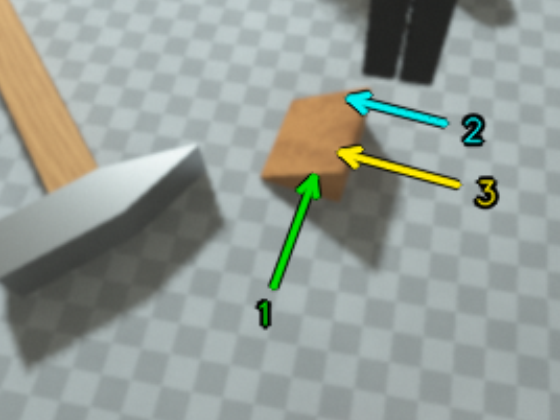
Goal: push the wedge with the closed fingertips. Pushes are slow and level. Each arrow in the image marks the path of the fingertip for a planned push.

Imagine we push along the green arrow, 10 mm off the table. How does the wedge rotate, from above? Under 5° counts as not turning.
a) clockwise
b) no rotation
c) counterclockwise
b
